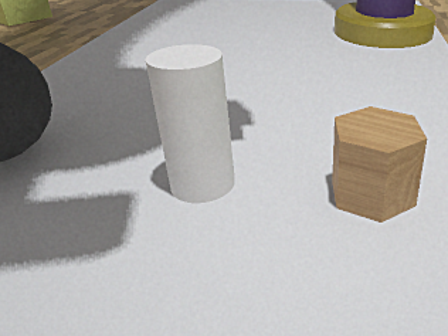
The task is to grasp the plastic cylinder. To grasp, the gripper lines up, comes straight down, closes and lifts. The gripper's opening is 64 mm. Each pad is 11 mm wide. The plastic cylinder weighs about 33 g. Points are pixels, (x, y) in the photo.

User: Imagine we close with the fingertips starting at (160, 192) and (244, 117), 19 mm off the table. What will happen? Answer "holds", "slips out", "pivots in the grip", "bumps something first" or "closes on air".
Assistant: holds
